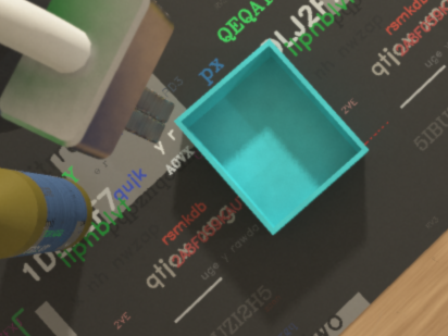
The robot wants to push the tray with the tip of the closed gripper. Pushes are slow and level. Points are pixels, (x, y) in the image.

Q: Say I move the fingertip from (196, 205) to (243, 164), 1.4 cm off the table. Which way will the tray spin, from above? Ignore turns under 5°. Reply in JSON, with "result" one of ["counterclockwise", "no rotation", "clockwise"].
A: {"result": "no rotation"}
